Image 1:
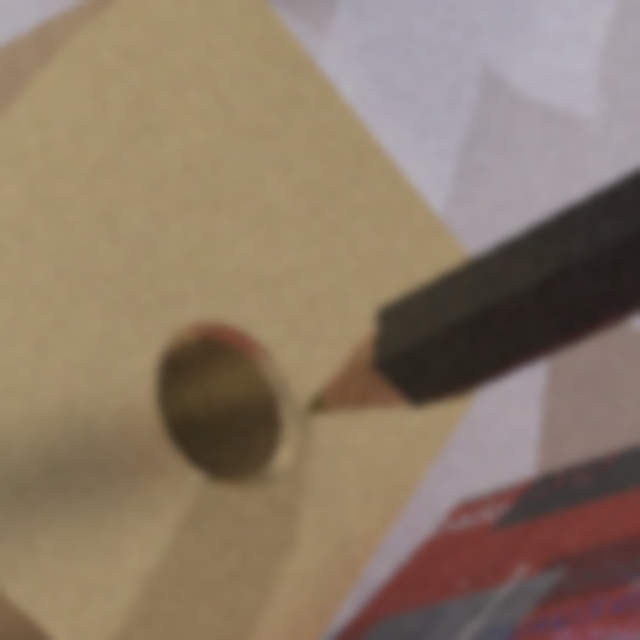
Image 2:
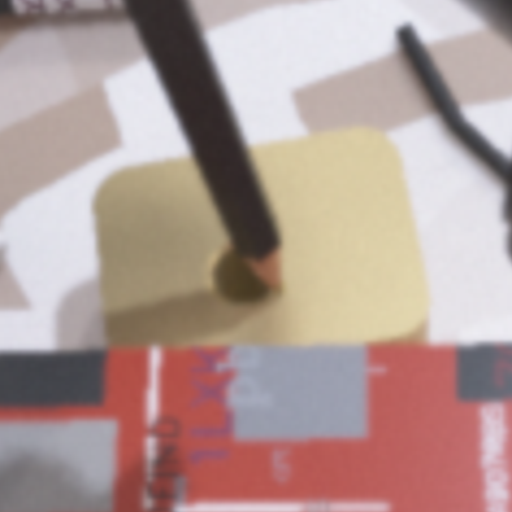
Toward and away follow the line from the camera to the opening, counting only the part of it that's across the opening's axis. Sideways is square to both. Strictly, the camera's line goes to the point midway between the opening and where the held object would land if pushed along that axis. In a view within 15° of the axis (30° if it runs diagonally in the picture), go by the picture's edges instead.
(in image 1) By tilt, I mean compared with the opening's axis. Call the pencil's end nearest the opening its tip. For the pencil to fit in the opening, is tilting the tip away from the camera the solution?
No
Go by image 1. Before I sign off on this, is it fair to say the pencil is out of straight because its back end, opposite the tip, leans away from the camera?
No
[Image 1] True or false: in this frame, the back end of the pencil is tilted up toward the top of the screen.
True
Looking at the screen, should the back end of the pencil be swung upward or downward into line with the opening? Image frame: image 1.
downward
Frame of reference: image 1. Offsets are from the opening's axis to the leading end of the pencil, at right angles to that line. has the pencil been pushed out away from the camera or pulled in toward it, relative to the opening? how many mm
pushed out away from the camera, 8.1 mm
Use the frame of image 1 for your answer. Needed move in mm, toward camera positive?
8.1 mm
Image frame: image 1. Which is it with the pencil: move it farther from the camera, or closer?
Move it closer to the camera, 8.1 mm.
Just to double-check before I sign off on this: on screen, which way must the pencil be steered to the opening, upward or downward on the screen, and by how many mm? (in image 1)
Upward, 2.5 mm
